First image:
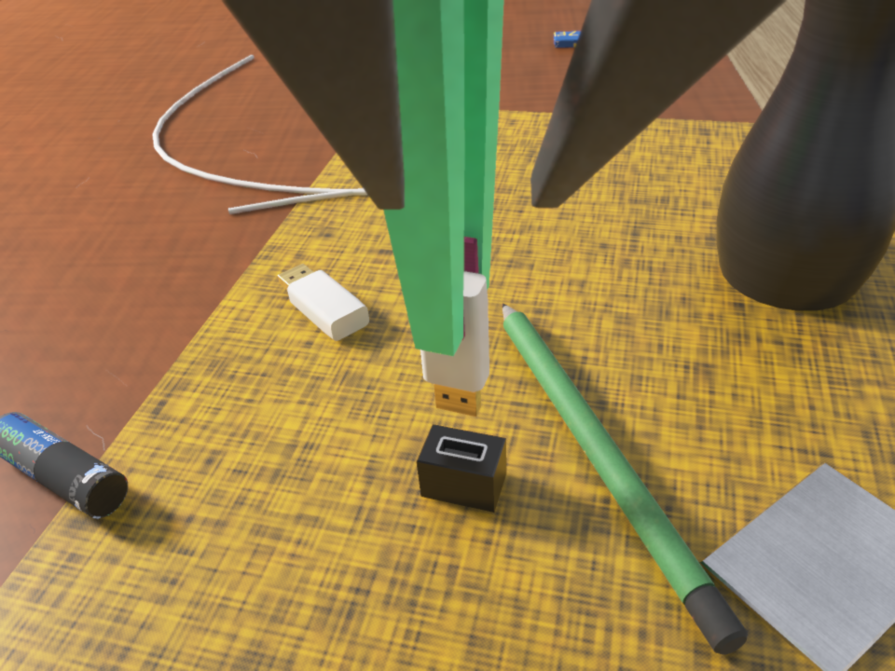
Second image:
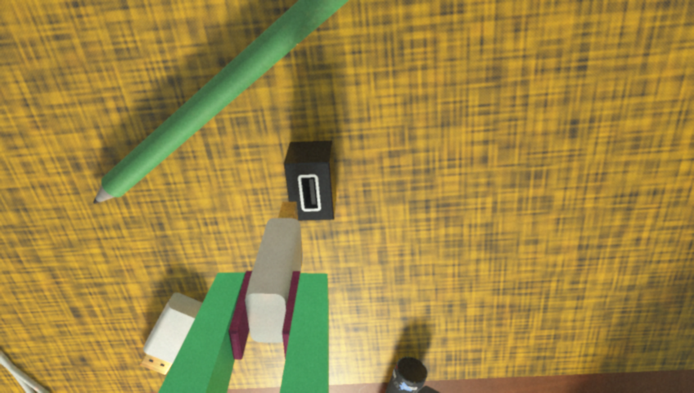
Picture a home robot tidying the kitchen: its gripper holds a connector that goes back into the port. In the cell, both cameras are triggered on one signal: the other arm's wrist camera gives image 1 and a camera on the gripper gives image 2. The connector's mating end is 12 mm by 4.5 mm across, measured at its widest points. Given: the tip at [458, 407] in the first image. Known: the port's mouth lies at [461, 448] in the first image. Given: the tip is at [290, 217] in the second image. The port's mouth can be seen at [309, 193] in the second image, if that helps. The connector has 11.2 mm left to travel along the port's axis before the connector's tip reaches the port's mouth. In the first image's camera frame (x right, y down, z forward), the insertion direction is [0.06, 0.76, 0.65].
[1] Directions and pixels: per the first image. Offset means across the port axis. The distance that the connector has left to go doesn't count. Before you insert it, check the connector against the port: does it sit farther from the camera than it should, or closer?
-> Farther
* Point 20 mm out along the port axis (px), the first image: [458, 398]
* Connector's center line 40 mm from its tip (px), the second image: [269, 309]
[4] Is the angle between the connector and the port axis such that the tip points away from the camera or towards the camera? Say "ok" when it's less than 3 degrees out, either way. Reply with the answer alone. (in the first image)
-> ok
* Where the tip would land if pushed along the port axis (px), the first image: [460, 434]
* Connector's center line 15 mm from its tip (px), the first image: [456, 367]
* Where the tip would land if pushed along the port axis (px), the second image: [295, 198]
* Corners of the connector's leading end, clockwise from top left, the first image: [441, 397], [481, 406], [476, 417], [435, 408]
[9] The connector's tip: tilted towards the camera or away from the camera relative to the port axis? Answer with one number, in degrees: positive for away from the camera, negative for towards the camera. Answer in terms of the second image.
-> 0
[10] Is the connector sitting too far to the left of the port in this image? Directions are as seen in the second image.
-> Yes
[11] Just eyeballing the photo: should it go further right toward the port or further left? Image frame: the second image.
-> It should go further right.
